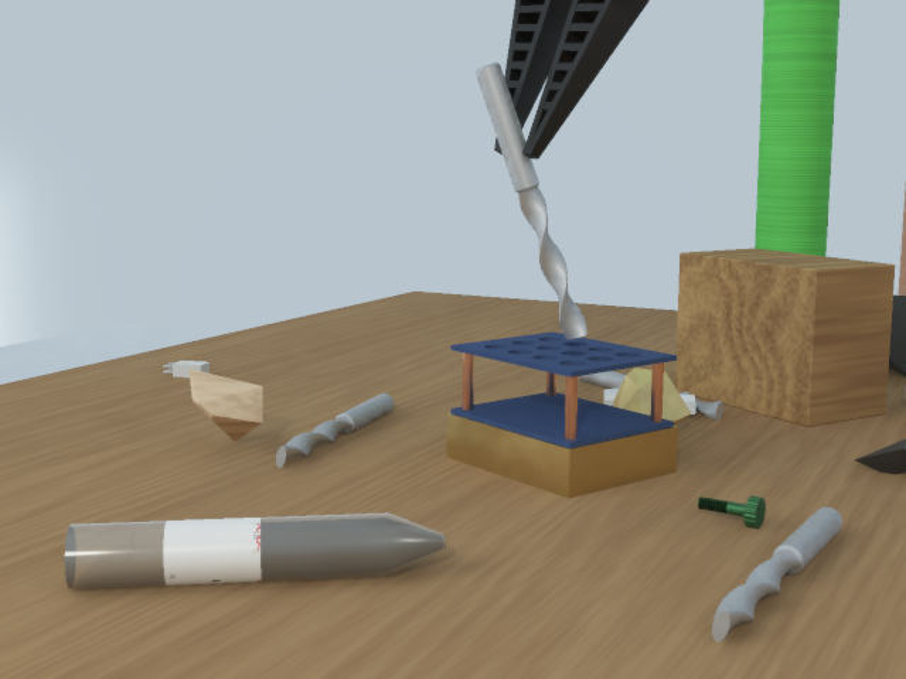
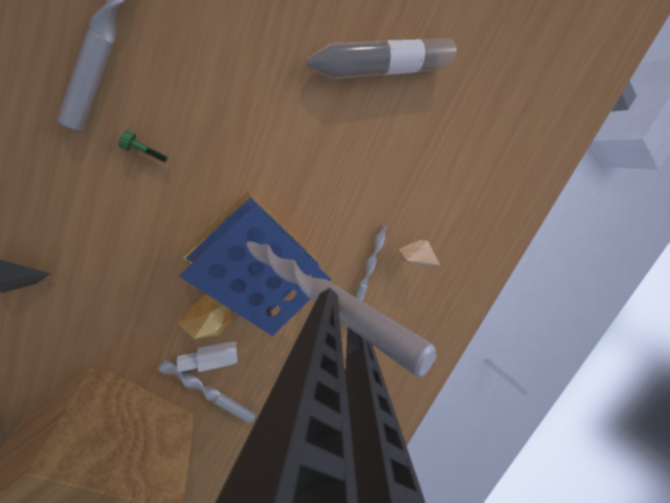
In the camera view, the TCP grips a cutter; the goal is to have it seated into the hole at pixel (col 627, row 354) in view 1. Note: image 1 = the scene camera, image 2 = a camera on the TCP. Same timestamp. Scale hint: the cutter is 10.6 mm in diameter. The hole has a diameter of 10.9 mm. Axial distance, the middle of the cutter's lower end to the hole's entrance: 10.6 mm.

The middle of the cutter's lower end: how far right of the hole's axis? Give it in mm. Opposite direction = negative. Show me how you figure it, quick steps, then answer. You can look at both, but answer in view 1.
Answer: Leading end at (577, 336), hole at (627, 354)
Gap along the axis ≈ 10.6 mm
Pushed straight in, it lands at (576, 361)
Its miss has a component of 50.9 px left
Scale that way ≈ 2.36 px/mm
Offset = 50.9 / 2.36 = 21.6 mm
Answer: -21.6

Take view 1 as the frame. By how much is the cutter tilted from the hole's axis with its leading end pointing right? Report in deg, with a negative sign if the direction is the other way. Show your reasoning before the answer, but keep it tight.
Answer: Leading end at (577, 336)
50 mm back along its center line: (539, 223)
If it were straight, that would be at (579, 217)
The difference has a component of 40.1 px left
At about 2.43 px/mm, that's 40.1 / 2.43 = 16.5 mm
Its back end leans asin(16.5 / 50) = 19° that way, so its leading end points right
Answer: 19

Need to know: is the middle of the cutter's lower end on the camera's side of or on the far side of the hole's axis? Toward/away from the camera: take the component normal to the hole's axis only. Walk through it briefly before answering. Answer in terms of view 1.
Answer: View 1: leading end at (577, 336), hole at (627, 354)
View 2: leading end at (254, 246), hole at (217, 271)
Let g be the gap along the axis, d the offset away from view 1's camera, and s the offset to the right in view 1
s ≈ -21.6 mm
In view 1 it looks 6.8 mm out along the axis: 0.98 g + 0.18 d = 6.8
In view 2 it looks -15.9 mm out along the axis: 0.41 g + 0.91 d + 0.1 s = -15.9
Solving: g = 10.6 mm, d = -19.9 mm
Answer: camera's side

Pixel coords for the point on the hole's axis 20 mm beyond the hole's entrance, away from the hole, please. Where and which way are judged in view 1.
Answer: (628, 309)

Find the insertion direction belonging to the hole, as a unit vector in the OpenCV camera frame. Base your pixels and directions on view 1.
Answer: [0.00, 0.99, 0.17]

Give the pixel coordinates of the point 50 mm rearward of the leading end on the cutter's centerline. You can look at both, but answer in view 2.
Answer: (300, 277)

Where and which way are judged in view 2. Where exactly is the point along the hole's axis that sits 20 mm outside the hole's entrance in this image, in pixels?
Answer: (216, 286)

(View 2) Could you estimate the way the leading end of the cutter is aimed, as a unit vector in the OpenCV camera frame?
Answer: [-0.67, -0.31, 0.68]

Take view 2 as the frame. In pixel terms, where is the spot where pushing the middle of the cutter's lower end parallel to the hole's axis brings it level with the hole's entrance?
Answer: (252, 240)

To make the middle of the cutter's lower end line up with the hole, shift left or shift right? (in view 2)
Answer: left
